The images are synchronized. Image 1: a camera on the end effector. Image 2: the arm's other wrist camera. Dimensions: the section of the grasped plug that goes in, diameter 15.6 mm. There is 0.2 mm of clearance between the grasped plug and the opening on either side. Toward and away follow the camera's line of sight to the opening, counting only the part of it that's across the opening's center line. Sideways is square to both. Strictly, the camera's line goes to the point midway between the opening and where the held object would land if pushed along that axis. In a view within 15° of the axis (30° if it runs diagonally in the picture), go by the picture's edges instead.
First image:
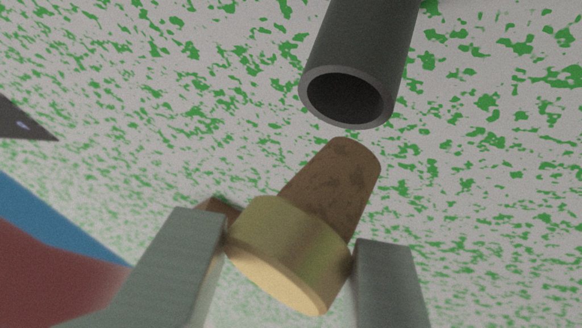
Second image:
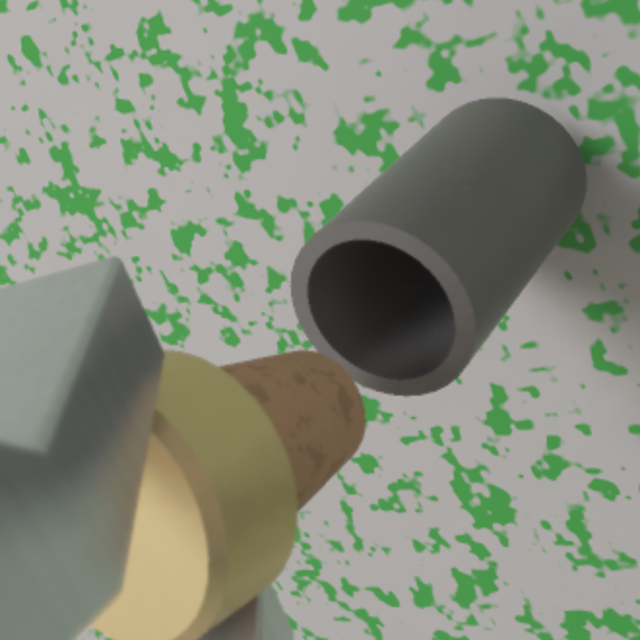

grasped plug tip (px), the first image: (354, 157)
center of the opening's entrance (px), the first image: (344, 100)
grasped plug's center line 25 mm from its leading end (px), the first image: (283, 260)
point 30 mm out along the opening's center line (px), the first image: (301, 234)
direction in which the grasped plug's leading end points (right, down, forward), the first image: [0.55, -0.73, 0.41]
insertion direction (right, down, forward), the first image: [0.30, -0.83, 0.47]
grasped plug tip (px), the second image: (312, 408)
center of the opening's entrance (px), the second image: (378, 311)
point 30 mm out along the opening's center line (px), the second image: (213, 491)
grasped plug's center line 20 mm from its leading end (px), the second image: (181, 479)
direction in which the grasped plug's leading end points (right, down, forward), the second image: [0.65, -0.21, 0.73]
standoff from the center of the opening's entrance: 10 mm
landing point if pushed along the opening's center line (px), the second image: (360, 354)
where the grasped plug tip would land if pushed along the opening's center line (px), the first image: (366, 116)

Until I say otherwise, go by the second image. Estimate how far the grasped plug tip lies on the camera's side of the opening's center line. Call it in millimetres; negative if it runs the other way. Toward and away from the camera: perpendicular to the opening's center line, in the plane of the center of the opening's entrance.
-6

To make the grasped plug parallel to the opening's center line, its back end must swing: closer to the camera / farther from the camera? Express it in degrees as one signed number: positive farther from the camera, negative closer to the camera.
11

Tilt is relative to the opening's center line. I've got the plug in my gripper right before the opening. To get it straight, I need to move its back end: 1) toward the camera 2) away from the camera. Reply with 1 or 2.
2

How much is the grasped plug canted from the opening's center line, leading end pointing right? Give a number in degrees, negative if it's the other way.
12

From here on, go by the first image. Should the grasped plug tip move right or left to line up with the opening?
left

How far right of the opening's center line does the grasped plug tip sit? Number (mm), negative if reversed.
5
